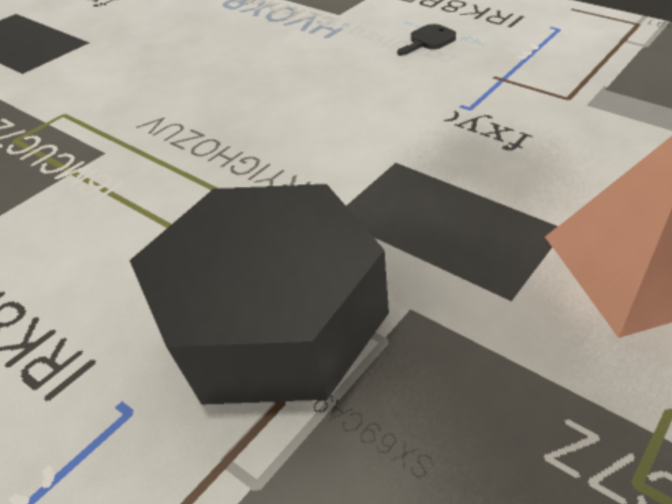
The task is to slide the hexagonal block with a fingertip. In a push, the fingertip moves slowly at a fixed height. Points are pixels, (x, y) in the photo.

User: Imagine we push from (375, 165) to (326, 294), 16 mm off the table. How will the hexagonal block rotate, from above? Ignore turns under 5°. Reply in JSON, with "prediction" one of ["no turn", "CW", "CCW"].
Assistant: {"prediction": "CW"}
